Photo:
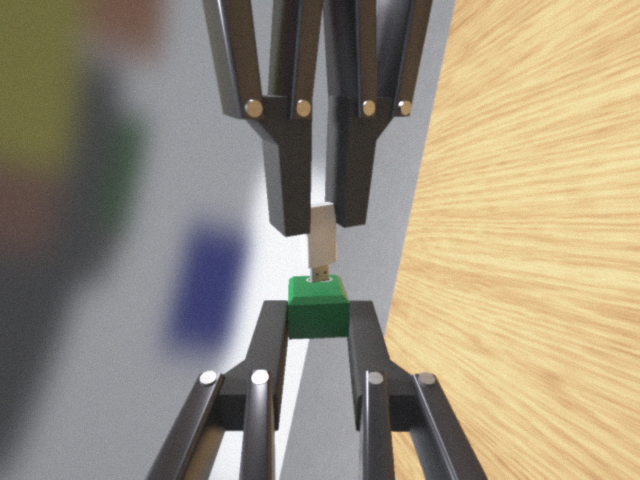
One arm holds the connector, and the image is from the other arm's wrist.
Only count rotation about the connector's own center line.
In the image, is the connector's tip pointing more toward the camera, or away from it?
away
